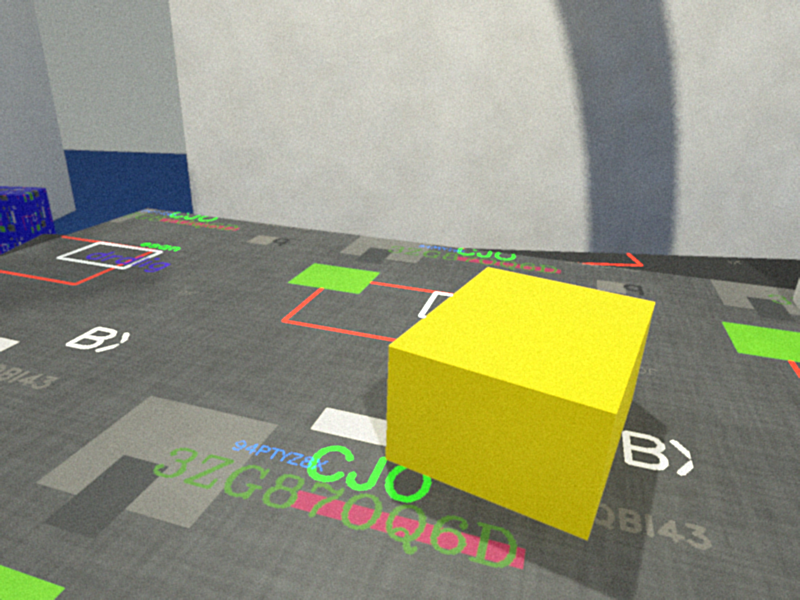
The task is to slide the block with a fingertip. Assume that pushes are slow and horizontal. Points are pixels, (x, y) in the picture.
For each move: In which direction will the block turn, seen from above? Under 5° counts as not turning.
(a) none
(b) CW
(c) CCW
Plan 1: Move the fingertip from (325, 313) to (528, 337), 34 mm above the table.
a
